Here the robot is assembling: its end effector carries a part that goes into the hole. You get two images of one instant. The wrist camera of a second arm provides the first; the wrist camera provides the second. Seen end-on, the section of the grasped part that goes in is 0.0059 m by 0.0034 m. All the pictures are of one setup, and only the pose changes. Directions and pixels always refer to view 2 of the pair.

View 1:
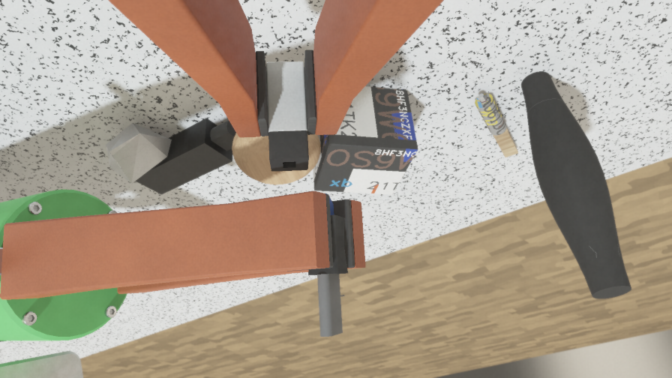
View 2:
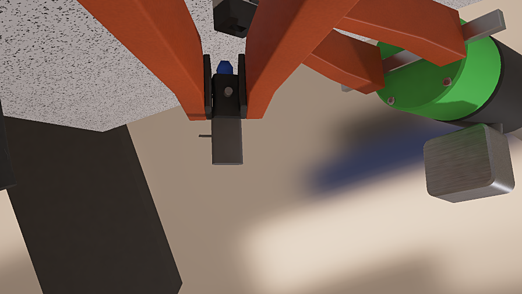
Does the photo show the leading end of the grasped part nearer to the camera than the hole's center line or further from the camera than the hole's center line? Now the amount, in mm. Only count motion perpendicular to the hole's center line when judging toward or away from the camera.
8 mm further

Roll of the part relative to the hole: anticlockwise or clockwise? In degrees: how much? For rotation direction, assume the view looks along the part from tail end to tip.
24° anticlockwise

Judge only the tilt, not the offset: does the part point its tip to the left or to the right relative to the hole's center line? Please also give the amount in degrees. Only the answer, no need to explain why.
2° right

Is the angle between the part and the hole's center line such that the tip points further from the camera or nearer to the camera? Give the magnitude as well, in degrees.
1° further

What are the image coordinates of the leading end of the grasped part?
(224, 61)

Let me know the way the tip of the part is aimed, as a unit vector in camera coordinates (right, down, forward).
[-0.05, -0.97, 0.23]

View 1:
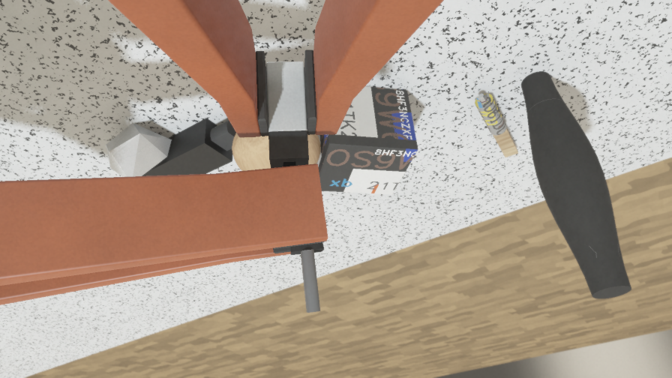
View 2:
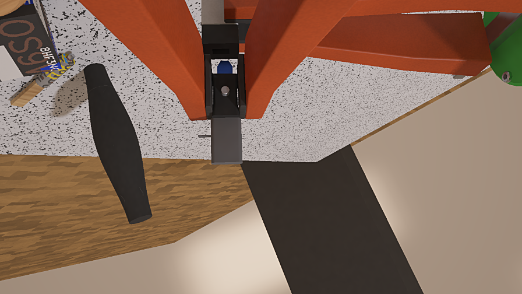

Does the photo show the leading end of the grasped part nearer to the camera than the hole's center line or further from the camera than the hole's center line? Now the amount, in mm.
3 mm further

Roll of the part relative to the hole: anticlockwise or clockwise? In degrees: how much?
1° clockwise

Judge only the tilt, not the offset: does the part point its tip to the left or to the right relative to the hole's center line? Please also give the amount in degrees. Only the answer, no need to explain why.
0°

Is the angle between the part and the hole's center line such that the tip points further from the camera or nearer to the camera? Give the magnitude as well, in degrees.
3° nearer

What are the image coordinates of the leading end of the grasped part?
(224, 61)

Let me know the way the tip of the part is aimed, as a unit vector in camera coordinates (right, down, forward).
[-0.04, -0.97, 0.25]

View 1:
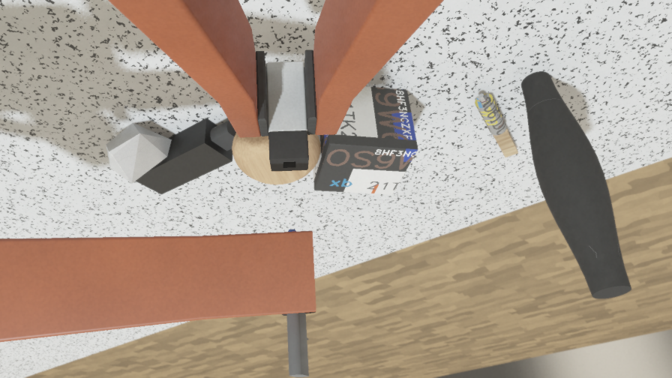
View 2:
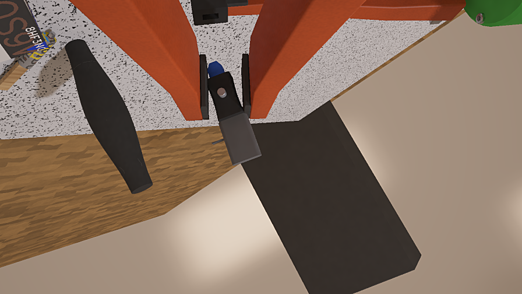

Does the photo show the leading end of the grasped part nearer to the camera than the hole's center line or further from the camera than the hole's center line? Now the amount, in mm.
0 mm

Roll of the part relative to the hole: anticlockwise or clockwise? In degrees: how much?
12° anticlockwise

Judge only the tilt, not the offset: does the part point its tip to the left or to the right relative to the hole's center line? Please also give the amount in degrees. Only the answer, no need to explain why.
10° left

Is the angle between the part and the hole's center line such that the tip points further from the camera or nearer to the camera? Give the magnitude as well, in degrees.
0°

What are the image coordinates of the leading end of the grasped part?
(213, 62)

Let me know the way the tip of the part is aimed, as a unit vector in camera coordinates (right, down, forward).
[-0.33, -0.92, 0.19]

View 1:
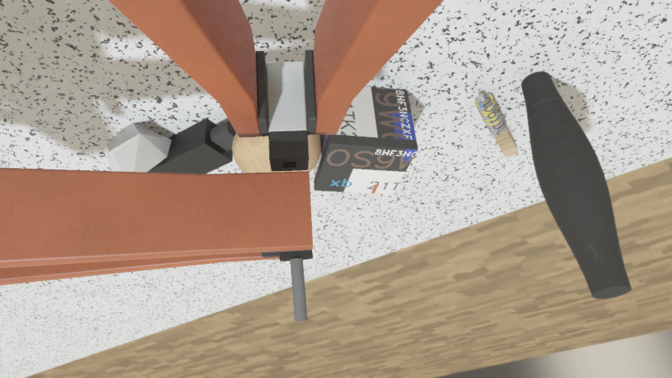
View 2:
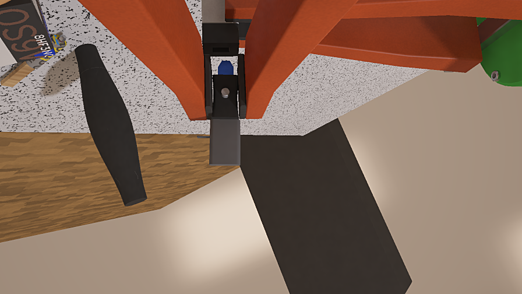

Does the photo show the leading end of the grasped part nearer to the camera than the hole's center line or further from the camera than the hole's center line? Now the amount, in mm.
0 mm

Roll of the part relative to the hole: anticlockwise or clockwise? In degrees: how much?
1° anticlockwise

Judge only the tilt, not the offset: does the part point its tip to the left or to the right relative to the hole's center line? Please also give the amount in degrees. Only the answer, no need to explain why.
2° right

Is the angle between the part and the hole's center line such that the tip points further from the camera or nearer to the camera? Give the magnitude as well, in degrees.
2° nearer

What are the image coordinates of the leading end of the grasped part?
(225, 61)

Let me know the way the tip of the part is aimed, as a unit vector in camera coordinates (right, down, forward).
[-0.01, -0.98, 0.20]
